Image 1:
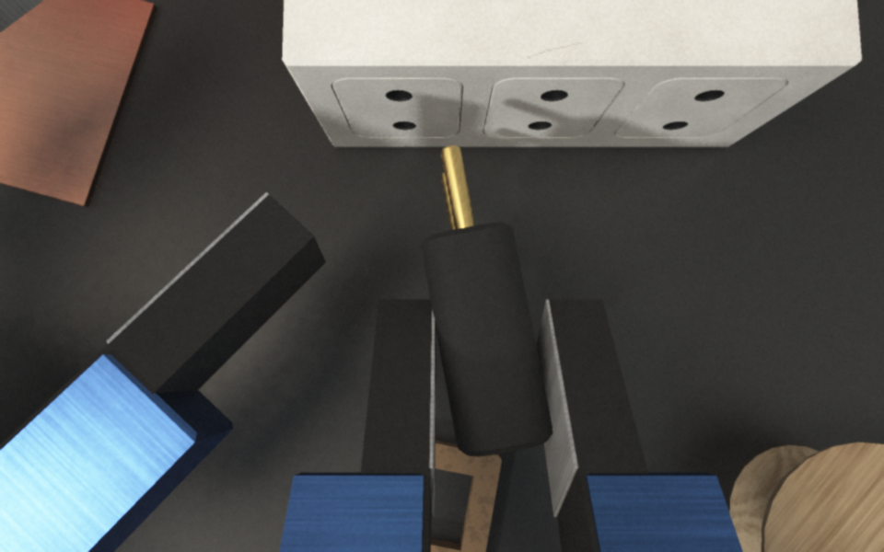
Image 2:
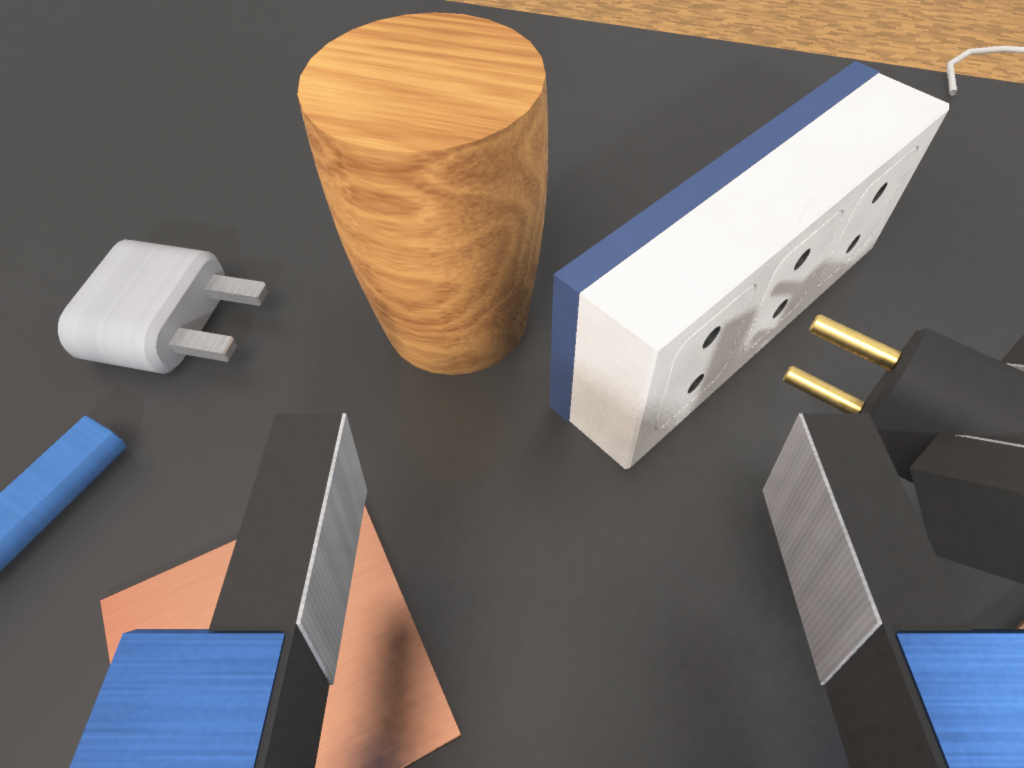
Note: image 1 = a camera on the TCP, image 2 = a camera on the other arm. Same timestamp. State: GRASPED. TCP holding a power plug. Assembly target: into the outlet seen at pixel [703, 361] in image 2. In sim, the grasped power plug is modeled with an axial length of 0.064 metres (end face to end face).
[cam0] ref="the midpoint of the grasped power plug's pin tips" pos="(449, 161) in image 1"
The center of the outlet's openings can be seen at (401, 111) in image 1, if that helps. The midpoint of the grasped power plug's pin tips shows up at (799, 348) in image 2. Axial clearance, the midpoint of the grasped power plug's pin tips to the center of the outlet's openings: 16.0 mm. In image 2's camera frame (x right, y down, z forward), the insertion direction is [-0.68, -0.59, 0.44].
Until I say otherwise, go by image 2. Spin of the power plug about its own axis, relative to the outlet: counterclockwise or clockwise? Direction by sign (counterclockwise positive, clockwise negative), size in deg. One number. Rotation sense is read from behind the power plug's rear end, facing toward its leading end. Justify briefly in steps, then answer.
Across its leading end, its midline runs from (795, 354) to (802, 343)
Matched to the outlet, that would run from (795, 354) to (802, 343)
So it's rolled about 0°
Final answer: 0
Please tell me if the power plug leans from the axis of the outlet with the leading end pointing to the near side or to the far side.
Near side
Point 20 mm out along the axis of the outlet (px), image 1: (401, 188)
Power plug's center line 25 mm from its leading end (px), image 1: (469, 265)
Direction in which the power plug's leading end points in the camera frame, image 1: [-0.18, -0.98, 0.09]
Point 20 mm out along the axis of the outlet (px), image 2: (771, 411)
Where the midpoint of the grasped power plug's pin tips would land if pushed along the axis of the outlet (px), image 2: (742, 311)
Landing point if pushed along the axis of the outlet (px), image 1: (449, 96)
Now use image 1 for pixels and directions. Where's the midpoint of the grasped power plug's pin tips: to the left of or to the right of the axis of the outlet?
Right
